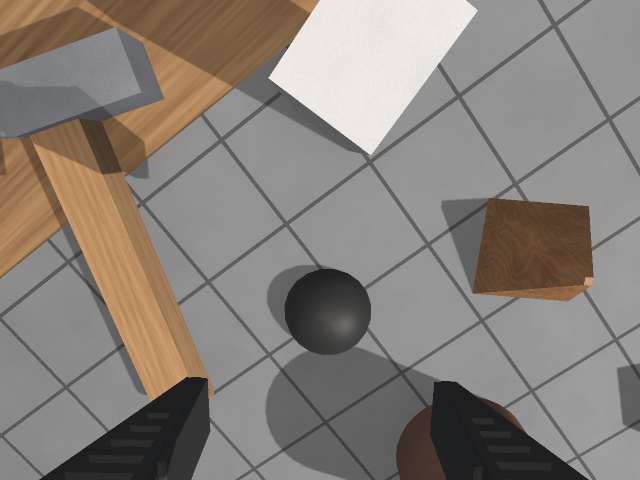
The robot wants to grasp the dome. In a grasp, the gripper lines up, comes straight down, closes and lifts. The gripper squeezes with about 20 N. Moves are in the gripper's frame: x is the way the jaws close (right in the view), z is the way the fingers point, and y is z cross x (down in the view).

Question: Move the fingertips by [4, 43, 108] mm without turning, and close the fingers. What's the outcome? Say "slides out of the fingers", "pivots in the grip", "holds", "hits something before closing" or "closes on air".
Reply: slides out of the fingers

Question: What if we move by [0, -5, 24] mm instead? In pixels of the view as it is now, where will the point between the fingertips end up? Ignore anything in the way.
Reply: [321, 350]

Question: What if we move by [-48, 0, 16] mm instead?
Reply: [169, 373]

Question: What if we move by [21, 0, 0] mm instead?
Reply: [397, 407]

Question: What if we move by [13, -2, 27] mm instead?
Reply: [360, 354]
